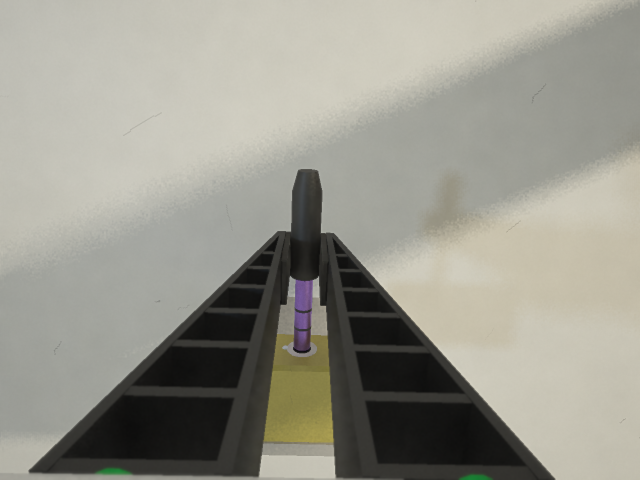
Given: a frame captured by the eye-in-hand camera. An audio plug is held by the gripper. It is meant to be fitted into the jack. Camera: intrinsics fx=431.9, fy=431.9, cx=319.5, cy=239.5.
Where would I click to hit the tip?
[301, 348]

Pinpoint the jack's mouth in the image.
[301, 348]

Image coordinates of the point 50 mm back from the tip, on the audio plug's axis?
[306, 221]

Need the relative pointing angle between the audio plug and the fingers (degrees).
90°

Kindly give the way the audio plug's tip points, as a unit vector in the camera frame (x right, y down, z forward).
[-0.04, 0.95, 0.32]

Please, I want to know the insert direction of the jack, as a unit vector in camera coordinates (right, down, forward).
[-0.04, 0.95, 0.32]

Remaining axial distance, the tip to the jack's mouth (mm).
0.2 mm

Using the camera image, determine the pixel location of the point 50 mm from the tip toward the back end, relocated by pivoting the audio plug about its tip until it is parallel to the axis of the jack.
[306, 221]

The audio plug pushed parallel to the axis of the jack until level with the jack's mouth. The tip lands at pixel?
[301, 348]

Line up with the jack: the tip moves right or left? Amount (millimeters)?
0.0 mm

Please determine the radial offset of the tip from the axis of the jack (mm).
0.0 mm
